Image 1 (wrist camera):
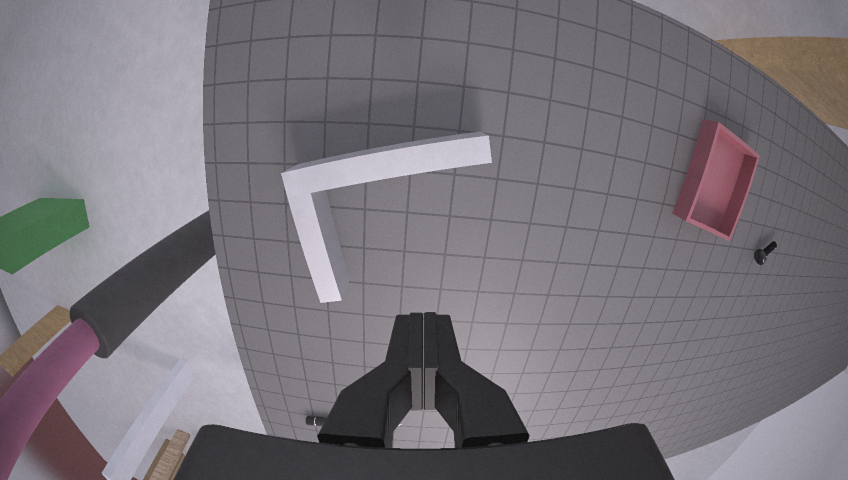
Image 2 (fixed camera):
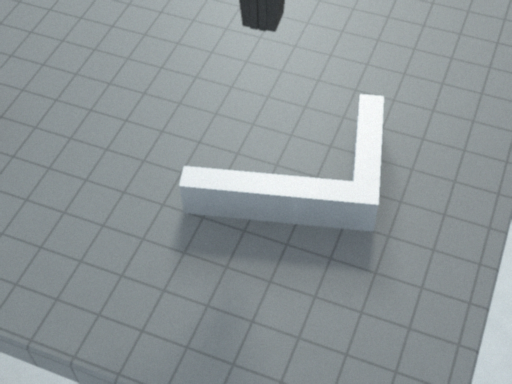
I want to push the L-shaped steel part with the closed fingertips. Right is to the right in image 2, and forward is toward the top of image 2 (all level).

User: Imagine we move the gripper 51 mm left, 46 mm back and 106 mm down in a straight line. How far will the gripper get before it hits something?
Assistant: About 114 mm
